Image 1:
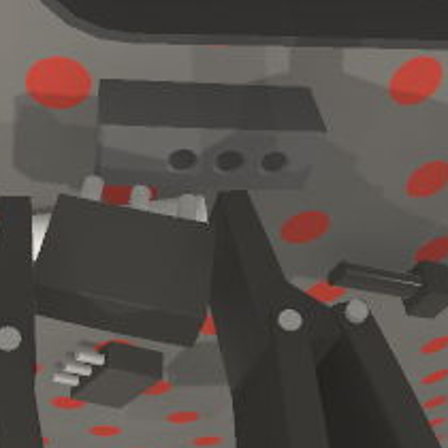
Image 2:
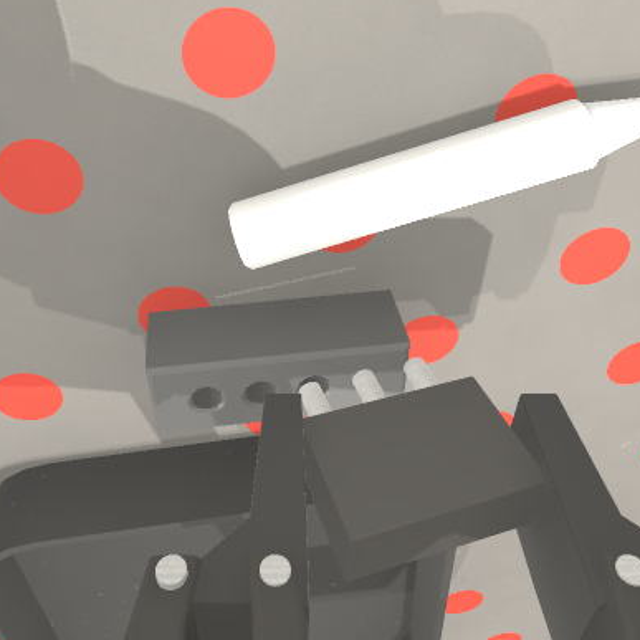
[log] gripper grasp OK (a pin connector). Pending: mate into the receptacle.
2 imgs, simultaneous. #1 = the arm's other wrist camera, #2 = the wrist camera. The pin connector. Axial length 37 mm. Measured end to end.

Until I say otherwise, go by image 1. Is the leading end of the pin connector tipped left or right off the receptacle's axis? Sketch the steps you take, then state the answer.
Leading end at [141, 191]
30 mm back along its center line: [119, 289]
If it were straight, that would be at [145, 292]
The difference has a component of 25.2 px left
At about 4.62 px/mm, that's 25.2 / 4.62 = 5.5 mm
Its rear end leans asin(5.5 / 30) = 11° that way, so its leading end points right
Answer: Right

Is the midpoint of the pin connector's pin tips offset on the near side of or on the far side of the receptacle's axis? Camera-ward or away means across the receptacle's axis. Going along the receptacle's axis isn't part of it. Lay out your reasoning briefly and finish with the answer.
Image 1: leading end at [141, 191], receptacle at [228, 163]
Image 2: leading end at [362, 377], receptacle at [261, 394]
Let g be the gap along the axis, d the offset away from image 1's camera, and s the offset to the right in image 1
s ≈ -22.7 mm
In image 1 it looks 2.2 mm out along the axis: 0.72 g + 0.69 d + 0.07 s = 2.2
In image 2 it looks -0.8 mm out along the axis: 0.75 g - 0.65 d + 0.14 s = -0.8
Solving: g = 4.2 mm, d = 1.1 mm
Answer: Far side

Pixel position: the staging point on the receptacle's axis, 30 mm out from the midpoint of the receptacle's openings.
[247, 260]

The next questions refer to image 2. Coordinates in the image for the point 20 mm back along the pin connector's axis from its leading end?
[403, 451]

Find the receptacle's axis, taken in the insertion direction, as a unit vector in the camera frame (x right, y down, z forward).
[-0.11, -0.58, 0.81]

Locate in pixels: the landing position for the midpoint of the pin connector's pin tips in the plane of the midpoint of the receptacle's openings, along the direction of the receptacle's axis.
[358, 363]

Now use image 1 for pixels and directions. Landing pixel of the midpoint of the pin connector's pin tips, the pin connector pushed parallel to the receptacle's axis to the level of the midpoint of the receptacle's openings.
[140, 179]

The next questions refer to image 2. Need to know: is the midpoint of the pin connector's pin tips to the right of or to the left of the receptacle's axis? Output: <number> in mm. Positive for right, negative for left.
+22.4
